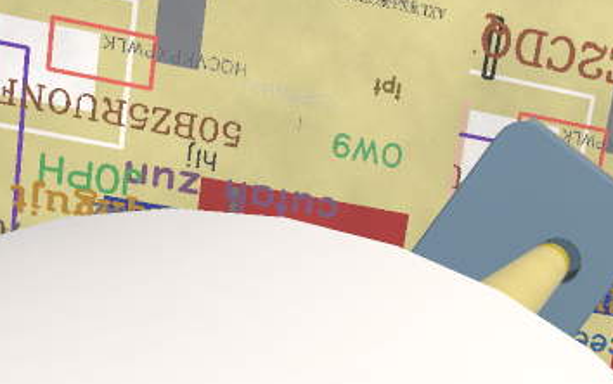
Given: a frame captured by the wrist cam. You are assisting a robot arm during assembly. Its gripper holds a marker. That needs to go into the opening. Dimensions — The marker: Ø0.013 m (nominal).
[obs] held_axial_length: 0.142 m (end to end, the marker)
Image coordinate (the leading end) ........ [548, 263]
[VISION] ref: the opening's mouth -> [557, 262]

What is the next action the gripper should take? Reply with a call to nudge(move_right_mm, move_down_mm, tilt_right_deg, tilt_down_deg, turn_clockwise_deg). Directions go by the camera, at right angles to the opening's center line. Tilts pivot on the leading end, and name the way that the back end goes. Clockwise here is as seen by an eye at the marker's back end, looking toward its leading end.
nudge(1.3, 0.8, 0, 0, 0)
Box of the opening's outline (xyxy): [534, 239, 579, 284]
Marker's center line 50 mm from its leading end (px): [527, 282]
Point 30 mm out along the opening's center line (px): [547, 271]
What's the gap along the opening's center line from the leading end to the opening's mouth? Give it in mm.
Hard to tell when looking along the axis: roughly 0 to 17 mm. A look from the side would help.
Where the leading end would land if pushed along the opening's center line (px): [553, 259]
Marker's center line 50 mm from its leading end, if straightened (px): [527, 282]
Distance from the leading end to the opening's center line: 1.6 mm
